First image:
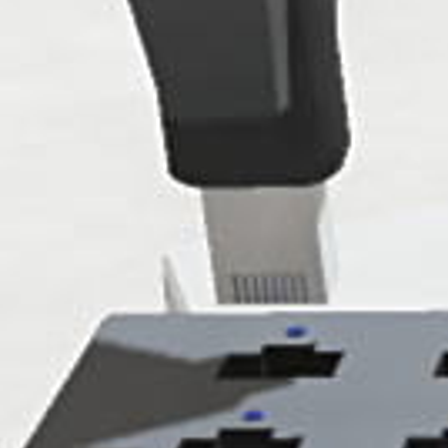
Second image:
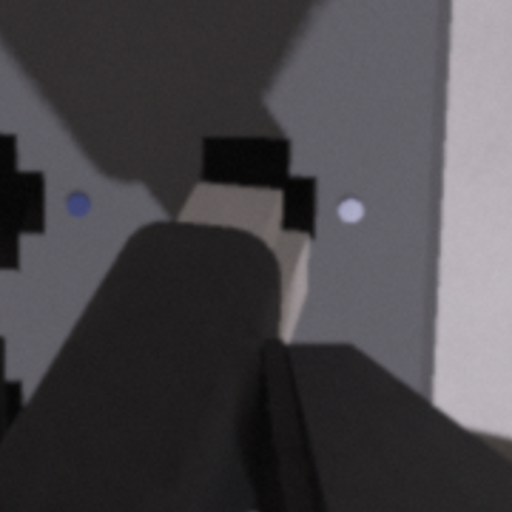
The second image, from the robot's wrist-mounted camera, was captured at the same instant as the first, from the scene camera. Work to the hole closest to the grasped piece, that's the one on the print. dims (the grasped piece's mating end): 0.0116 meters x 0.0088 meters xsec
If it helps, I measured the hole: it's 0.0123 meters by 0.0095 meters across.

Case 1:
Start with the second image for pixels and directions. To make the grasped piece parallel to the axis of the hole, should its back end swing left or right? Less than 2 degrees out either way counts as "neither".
right
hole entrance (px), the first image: (280, 365)
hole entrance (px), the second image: (245, 207)
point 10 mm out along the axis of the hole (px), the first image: (271, 272)
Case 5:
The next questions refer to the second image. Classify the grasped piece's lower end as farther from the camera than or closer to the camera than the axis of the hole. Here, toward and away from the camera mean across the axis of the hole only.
farther
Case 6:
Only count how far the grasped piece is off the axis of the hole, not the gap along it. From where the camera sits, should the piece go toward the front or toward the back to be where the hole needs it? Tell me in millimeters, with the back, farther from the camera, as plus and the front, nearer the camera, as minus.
-0.7 mm
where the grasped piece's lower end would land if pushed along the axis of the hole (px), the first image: (285, 367)
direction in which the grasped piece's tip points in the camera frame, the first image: [0.12, 0.92, 0.37]
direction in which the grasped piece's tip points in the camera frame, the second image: [0.24, -0.27, 0.93]
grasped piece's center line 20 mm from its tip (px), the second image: (185, 370)
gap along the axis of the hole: 8.3 mm
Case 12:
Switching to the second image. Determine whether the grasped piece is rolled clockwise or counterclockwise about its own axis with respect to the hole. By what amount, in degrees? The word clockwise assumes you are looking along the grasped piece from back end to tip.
1 degree clockwise
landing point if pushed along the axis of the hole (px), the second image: (238, 214)
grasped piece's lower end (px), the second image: (238, 254)
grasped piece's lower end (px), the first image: (278, 290)
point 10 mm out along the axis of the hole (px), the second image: (245, 255)
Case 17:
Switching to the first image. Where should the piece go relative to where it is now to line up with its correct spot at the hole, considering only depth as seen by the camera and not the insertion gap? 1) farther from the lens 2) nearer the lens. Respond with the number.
1
